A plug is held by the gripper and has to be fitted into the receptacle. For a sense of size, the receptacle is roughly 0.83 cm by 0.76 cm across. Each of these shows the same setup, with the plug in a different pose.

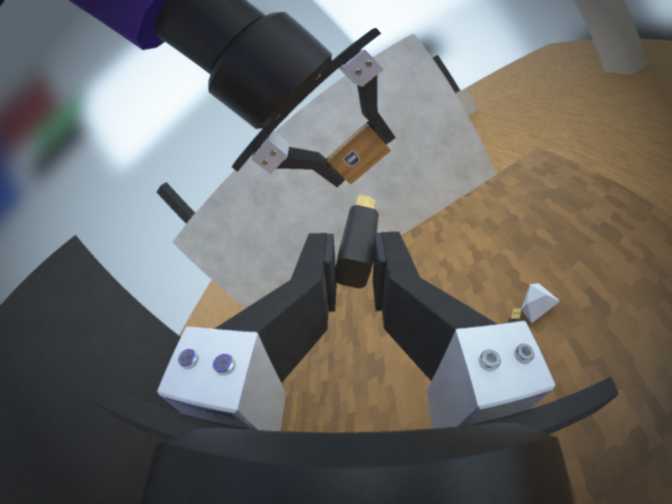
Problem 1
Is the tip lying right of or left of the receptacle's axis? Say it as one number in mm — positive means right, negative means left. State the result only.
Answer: 2
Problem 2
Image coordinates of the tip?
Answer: (365, 203)
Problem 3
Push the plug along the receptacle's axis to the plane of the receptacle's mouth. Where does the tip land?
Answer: (354, 163)
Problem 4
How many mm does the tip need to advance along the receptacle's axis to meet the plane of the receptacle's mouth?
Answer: Hard to tell when looking along the axis: roughly 65 to 84 mm. A side view would help.

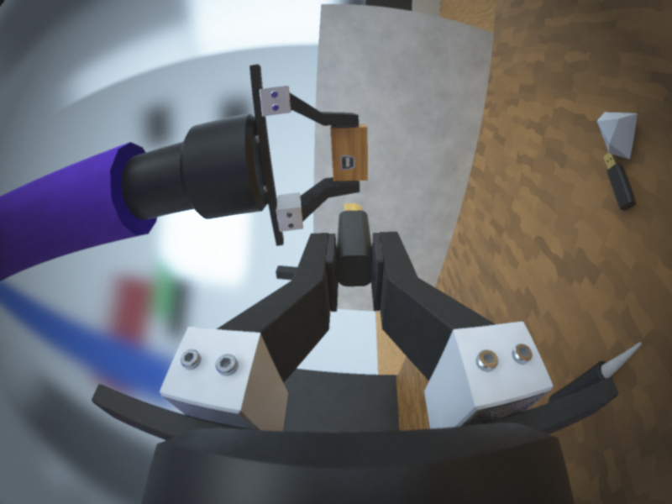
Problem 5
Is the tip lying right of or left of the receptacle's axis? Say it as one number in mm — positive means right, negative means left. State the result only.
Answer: 1
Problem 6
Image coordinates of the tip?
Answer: (353, 211)
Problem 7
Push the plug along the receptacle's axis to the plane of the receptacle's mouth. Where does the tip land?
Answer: (350, 168)
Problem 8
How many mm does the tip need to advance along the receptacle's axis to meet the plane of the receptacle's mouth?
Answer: Hard to tell from this far: roughly 61 to 79 mm. A closer look would help.

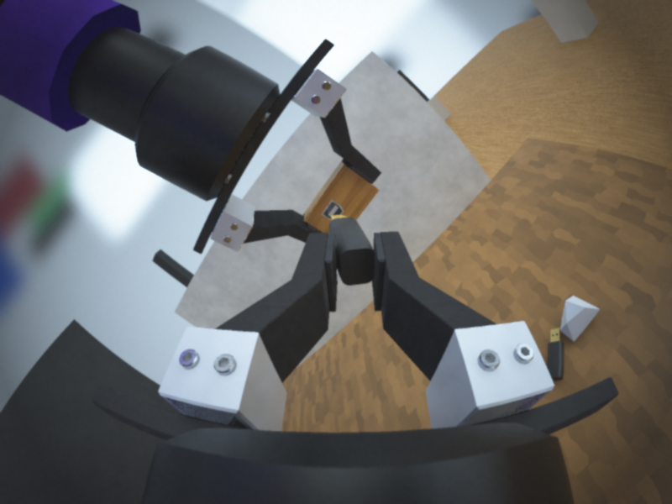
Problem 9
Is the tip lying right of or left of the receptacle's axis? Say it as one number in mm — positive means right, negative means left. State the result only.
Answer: 1
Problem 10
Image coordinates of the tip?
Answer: (339, 223)
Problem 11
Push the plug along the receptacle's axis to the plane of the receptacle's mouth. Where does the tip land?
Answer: (335, 208)
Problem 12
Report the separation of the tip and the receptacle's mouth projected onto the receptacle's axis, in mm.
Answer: 24 mm

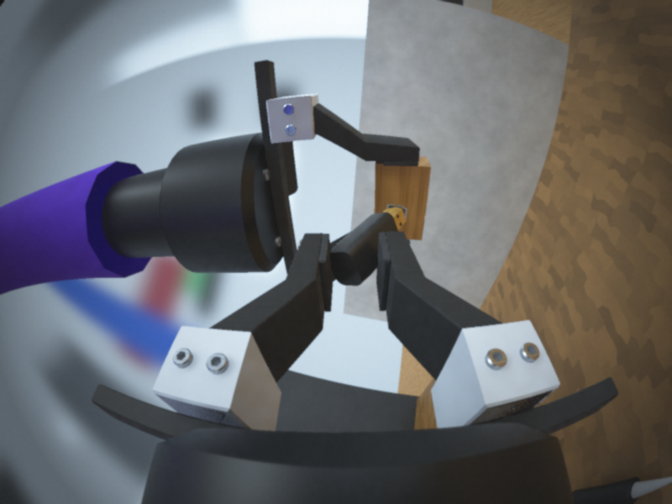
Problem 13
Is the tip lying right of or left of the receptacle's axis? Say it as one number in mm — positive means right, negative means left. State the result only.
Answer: 0
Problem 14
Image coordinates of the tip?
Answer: (397, 215)
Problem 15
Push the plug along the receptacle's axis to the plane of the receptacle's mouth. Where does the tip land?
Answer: (396, 207)
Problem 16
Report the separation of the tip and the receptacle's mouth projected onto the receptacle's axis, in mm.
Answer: 8 mm

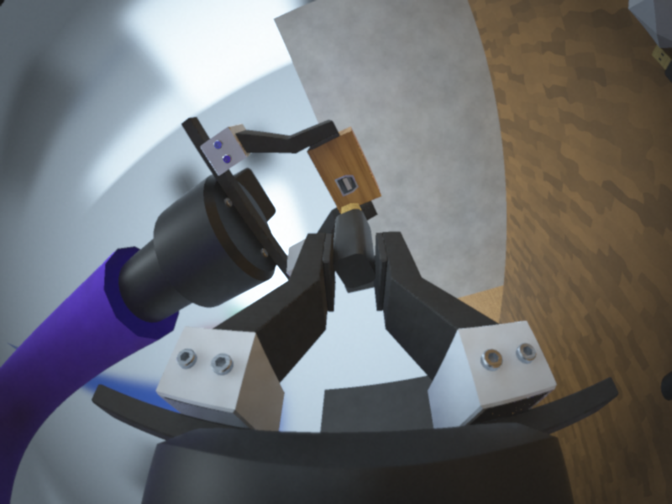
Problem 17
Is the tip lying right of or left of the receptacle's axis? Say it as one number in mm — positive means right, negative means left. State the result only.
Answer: 2
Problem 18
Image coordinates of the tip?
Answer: (352, 211)
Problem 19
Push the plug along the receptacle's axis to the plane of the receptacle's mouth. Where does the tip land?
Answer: (352, 194)
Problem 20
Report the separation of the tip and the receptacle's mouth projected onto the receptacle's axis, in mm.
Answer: 20 mm

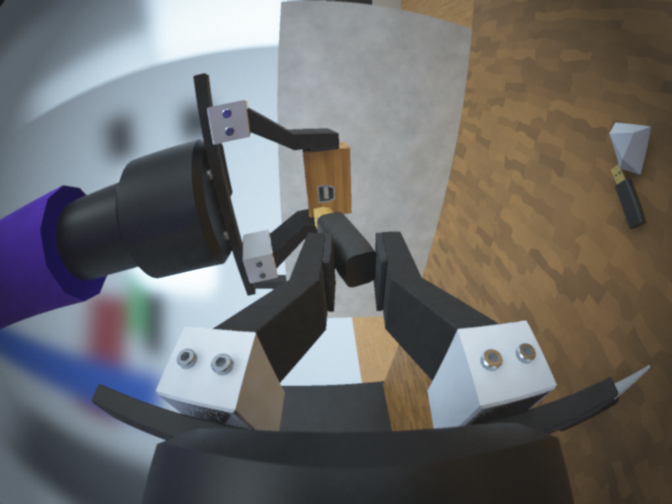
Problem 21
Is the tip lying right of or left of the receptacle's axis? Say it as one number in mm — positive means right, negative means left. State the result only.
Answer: -4
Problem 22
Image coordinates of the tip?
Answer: (322, 215)
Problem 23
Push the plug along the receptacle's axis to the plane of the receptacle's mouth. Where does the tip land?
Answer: (318, 192)
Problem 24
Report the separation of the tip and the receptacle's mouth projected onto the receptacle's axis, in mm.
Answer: 27 mm

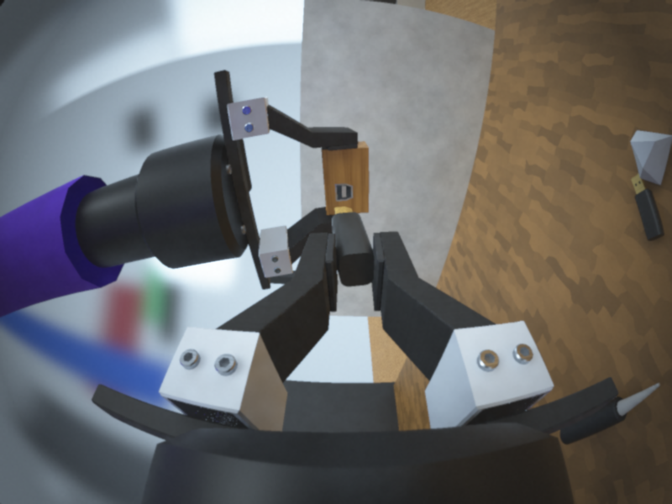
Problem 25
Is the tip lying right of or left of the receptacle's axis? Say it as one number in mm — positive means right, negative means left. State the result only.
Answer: -2
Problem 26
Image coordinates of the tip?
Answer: (343, 214)
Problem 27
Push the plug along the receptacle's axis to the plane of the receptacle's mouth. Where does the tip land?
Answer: (340, 192)
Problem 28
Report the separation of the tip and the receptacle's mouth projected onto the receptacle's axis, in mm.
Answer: 26 mm
